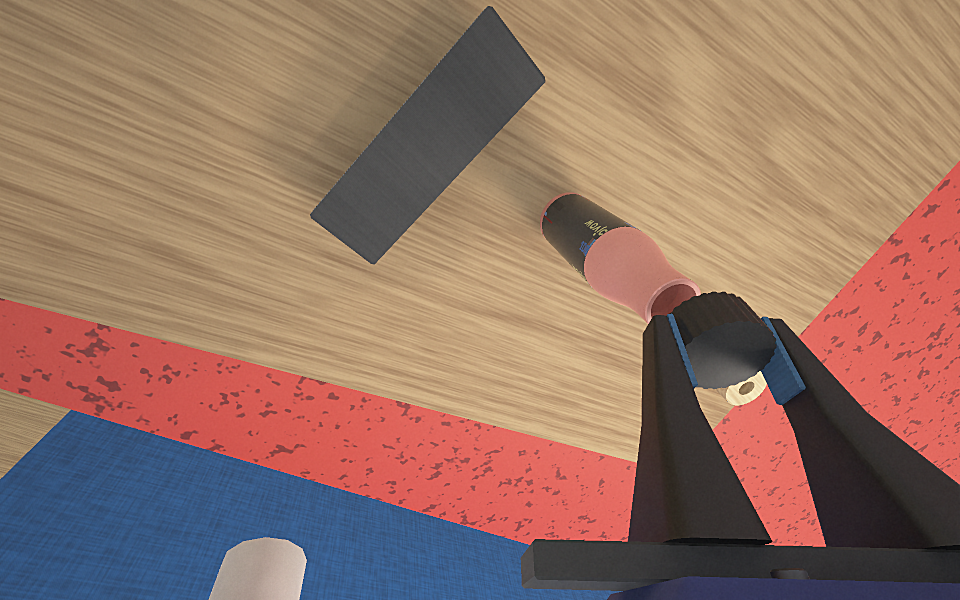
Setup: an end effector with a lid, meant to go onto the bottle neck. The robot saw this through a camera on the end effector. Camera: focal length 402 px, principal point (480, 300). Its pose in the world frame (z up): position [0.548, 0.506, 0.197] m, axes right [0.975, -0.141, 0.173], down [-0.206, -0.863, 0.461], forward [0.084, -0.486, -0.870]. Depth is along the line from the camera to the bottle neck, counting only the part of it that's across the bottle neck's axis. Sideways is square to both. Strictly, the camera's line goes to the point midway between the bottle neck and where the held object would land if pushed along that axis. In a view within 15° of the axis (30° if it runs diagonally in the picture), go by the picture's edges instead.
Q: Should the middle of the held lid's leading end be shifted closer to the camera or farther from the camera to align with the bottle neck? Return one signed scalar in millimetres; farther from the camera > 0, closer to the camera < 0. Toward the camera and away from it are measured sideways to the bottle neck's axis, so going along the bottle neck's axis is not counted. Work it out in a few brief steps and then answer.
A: Leading end at (704, 326), bottle neck at (673, 306)
Gap along the axis ≈ 12.7 mm
Pushed straight on, it lands at (678, 305)
Its miss has a component of 2.8 px farther from the camera
Scale that way ≈ 2.33 px/mm
Offset = 2.8 / 2.33 = 1.2 mm
Answer: -1.2

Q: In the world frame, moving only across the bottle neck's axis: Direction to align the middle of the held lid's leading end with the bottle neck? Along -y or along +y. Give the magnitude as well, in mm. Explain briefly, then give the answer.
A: Move down in the image ≈ 0.9 mm, along [-0.71, -0.70, 0.00]
Move farther from the camera ≈ -1.2 mm, along [0.70, -0.71, 0.00]
y: 0.9 × -0.7 + -1.2 × -0.71 = 0.2 mm
Answer: 0.2 mm +y

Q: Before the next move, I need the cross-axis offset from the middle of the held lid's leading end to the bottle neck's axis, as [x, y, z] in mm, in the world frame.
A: [-1.5, 0.2, 0.0]

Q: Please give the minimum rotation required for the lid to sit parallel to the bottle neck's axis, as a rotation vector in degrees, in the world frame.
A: [-6, 12, 0]

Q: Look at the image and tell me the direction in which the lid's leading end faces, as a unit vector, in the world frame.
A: [0.20, 0.10, -0.97]

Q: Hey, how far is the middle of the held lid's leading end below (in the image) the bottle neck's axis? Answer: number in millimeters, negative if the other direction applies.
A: -0.9

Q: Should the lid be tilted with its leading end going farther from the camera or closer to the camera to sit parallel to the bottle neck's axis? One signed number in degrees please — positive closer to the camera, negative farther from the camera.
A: 4

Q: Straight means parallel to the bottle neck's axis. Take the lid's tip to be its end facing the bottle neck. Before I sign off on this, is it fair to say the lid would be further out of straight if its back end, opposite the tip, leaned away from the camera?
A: No
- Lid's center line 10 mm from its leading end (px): (720, 349)
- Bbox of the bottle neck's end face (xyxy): [645, 279, 701, 331]
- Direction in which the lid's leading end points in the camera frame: [0.01, -0.58, 0.81]
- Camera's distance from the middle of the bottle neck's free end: 14.3 cm
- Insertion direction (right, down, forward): [-0.17, -0.46, 0.87]
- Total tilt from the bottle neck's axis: 13°
